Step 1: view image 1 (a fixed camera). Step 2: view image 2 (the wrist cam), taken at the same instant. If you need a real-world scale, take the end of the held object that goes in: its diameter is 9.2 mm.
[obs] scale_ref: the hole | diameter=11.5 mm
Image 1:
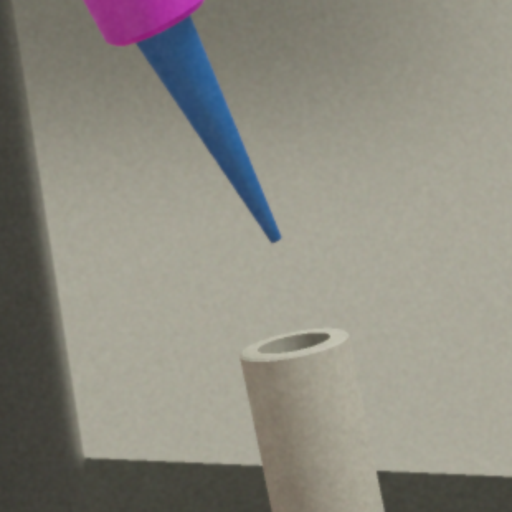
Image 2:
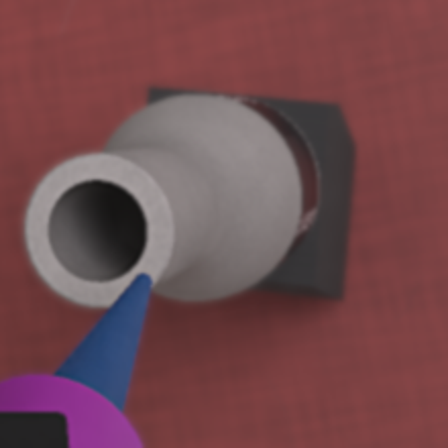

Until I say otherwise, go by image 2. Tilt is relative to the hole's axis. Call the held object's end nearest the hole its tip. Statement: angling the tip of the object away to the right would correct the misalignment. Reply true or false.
false
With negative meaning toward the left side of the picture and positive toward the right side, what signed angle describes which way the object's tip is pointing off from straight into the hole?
+2°
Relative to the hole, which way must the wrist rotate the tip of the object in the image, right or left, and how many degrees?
Left, 2 degrees
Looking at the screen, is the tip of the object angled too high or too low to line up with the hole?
Too high
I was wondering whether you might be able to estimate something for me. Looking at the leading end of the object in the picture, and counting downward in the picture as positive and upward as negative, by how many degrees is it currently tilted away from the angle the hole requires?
-17°
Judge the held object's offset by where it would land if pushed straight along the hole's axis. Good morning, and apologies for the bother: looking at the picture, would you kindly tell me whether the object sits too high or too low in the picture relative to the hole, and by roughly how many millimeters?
Too low, by 3.6 mm
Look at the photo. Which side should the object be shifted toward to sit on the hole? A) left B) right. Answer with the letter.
A
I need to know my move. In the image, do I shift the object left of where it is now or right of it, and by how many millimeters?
Left of it, 8.5 mm
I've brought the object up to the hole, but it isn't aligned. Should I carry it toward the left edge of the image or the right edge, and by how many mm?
The left edge, 8.5 mm
